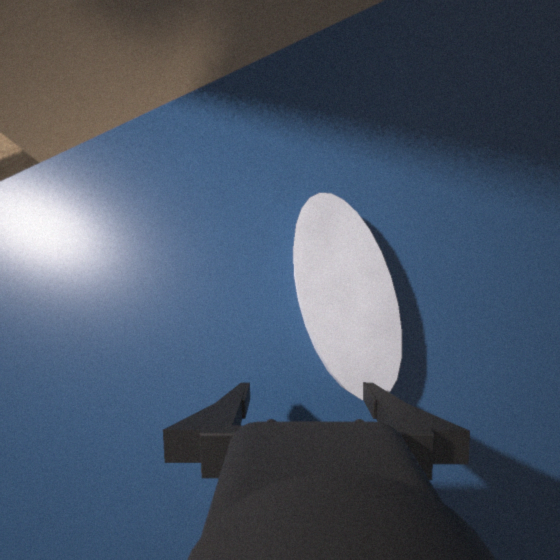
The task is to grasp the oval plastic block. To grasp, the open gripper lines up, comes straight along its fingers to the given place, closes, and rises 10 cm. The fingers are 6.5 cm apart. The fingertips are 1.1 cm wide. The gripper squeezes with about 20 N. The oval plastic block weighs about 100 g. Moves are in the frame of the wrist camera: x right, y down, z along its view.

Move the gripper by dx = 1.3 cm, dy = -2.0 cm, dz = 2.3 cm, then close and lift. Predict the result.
A finger hits the oval plastic block on the way in.
